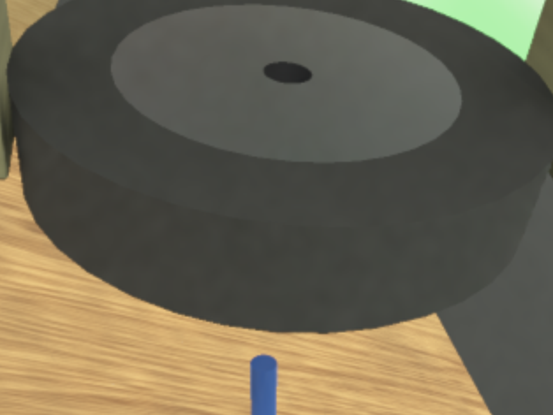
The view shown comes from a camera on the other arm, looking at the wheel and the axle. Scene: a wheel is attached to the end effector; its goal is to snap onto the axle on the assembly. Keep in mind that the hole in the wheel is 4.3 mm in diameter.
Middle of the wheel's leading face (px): (275, 178)
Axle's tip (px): (263, 363)
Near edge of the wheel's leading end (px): (273, 338)
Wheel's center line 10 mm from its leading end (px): (287, 73)
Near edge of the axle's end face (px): (263, 371)
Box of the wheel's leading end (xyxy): [23, 70, 520, 340]
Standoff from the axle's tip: 2.23 cm
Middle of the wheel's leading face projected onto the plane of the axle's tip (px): (272, 360)

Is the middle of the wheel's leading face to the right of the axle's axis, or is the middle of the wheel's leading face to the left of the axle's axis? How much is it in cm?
0.10 cm right

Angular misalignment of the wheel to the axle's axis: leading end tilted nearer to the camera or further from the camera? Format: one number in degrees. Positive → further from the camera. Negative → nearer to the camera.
3

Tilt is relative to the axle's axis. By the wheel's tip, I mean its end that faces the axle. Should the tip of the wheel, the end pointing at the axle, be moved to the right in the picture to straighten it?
Yes

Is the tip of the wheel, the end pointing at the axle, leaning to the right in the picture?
No
